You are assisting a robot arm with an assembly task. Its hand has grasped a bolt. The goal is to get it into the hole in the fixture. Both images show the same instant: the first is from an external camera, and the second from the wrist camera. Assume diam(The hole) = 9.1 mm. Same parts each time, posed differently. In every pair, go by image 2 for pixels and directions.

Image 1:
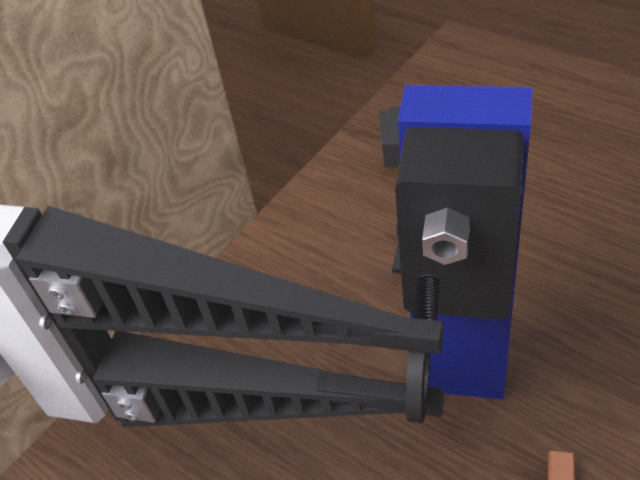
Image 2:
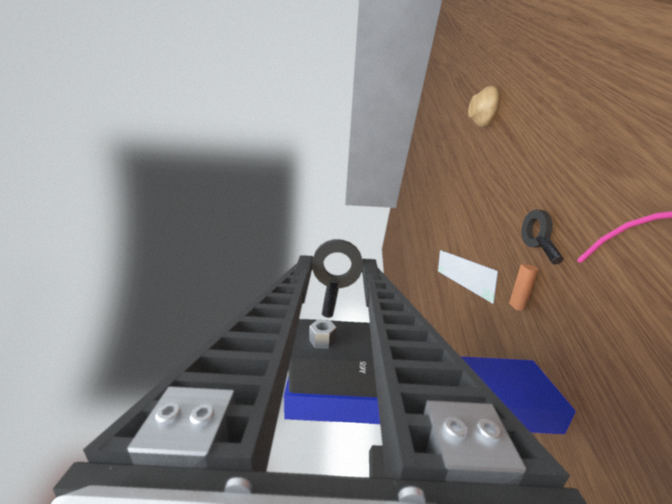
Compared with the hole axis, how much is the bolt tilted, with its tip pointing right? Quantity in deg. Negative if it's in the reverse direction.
-7.6

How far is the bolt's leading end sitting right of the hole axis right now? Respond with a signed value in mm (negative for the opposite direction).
2.4

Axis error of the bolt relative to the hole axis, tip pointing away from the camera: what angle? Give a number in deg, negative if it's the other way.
-0.1
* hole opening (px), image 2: (323, 326)
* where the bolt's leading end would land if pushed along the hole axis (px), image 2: (326, 330)

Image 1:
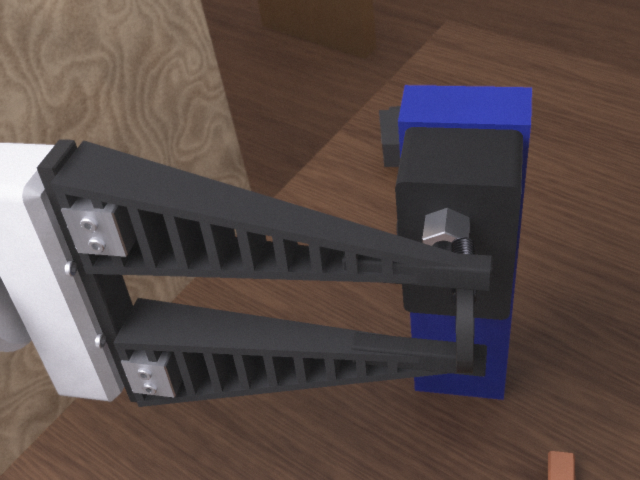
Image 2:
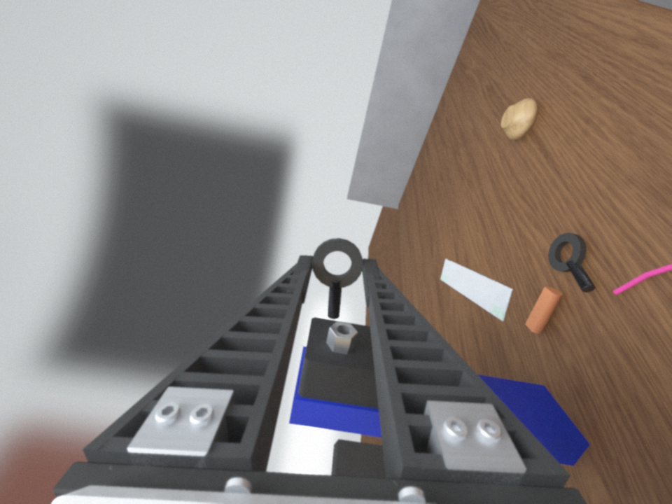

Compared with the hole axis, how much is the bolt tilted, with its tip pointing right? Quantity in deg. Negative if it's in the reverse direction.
7.0

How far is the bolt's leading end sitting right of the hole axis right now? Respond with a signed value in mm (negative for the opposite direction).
-8.1

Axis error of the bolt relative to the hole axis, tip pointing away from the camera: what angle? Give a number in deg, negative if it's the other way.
-4.1
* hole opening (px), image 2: (343, 329)
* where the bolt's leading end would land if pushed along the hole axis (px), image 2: (332, 321)

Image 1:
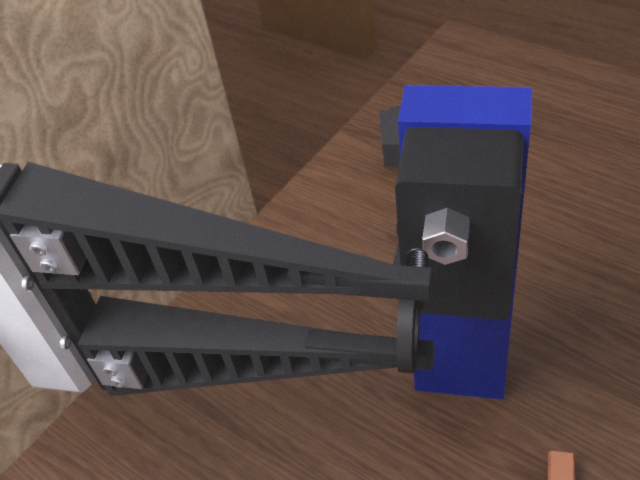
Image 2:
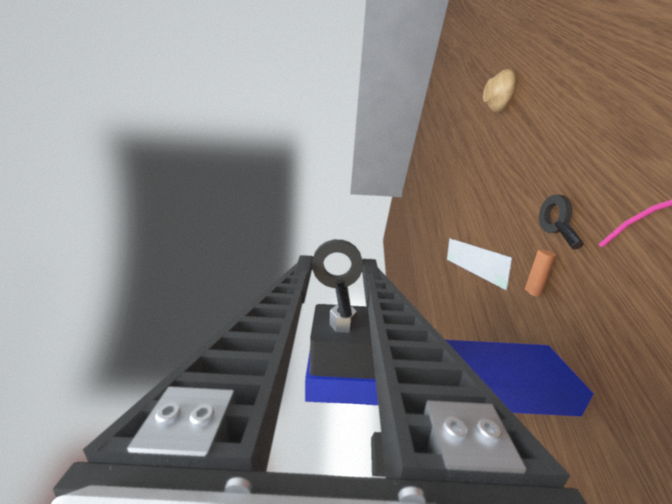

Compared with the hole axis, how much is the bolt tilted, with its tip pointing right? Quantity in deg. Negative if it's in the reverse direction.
11.9

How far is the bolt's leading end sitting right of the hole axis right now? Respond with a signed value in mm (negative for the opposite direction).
1.8

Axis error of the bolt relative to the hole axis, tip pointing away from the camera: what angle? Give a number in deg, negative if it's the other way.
-1.5
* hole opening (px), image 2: (343, 310)
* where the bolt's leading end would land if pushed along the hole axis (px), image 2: (345, 318)
